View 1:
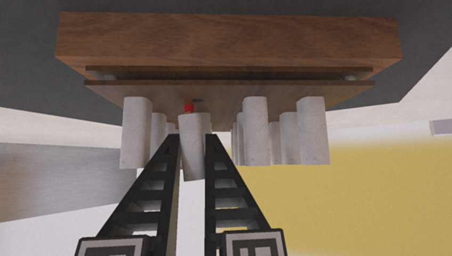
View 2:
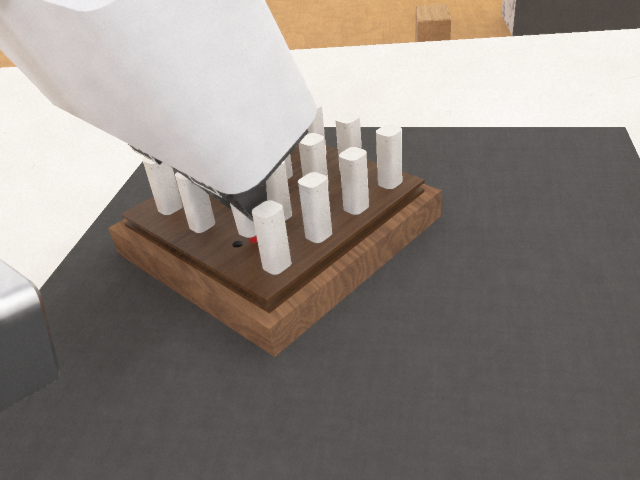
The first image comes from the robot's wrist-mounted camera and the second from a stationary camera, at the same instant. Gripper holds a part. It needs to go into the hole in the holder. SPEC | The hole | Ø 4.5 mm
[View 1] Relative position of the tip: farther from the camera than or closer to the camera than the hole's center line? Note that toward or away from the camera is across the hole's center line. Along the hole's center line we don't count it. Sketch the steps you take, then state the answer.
View 1: tip at (188, 105), hole at (197, 100)
View 2: tip at (255, 240), hole at (237, 244)
Let g be the gap along the axis, d the offset away from view 1's camera, and s the offset to the right in view 1
s ≈ -3.5 mm
In view 1 it looks 2.2 mm out along the axis: 0.95 g + 0.3 d + 0.01 s = 2.2
In view 2 it looks 7.1 mm across the axis (right is positive): 0.88 d - 0.47 s = 7.1
Solving: g = 0.4 mm, d = 6.2 mm
Answer: Farther

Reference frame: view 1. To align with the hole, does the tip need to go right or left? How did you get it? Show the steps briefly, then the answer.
Tip at (188, 105), hole at (197, 100)
Gap along the axis ≈ 0.4 mm
Pushed straight in, it lands at (188, 104)
Its miss has a component of 8.7 px left
Scale that way ≈ 2.47 px/mm
Offset = 8.7 / 2.47 = 3.5 mm
Answer: Right

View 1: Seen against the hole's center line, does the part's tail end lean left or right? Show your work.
Tip at (188, 105)
30 mm back along its center line: (195, 177)
If it were straight, that would be at (187, 178)
The difference has a component of 7.9 px right
At about 2.55 px/mm, that's 7.9 / 2.55 = 3.1 mm
Its tail end leans asin(3.1 / 30) = 6° that way, so its tip points left
Answer: Right
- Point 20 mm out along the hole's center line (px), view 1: (197, 151)
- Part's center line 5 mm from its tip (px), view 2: (252, 229)
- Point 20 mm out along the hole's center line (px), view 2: (228, 202)
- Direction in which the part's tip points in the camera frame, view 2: [0.17, 0.82, 0.54]
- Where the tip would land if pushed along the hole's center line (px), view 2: (255, 240)
